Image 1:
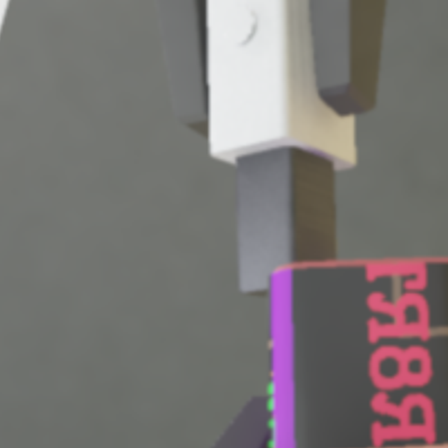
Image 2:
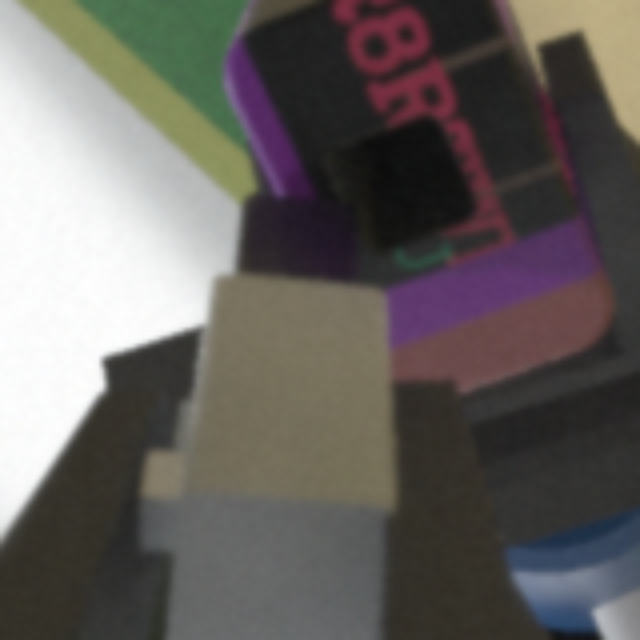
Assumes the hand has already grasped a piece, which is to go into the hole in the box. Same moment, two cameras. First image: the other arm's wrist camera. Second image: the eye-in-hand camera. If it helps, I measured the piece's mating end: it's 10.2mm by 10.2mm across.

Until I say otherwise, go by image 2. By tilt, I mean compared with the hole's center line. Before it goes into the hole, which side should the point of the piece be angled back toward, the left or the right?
It should be angled back toward the right.
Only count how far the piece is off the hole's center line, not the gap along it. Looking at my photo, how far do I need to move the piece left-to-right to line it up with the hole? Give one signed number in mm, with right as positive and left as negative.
+8.7 mm
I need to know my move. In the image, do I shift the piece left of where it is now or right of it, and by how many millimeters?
Right of it, 8.7 mm
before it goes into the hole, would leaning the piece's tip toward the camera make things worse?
yes
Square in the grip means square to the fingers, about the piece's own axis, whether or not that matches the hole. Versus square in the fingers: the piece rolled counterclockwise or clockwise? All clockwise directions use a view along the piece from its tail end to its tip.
Clockwise
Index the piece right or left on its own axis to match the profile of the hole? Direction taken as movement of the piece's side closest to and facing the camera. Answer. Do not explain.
Left
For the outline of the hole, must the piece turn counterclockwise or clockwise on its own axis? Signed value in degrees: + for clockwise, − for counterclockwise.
-31
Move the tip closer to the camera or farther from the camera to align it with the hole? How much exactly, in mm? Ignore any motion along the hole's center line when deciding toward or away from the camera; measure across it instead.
Closer, 6.2 mm
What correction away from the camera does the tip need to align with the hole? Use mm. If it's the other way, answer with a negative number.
-6.2
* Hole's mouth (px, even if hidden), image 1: (368,306)
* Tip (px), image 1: (289,293)
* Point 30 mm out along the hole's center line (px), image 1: (360,106)
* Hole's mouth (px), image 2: (402,185)
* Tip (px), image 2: (295,245)
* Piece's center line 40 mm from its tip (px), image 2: (279,557)
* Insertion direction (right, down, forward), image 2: [-0.03, -0.43, 0.90]
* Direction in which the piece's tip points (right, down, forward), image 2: [-0.08, -0.53, 0.84]
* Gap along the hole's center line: 2.1 mm
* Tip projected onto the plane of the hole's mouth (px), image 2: (297,235)
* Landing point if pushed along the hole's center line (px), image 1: (289,308)
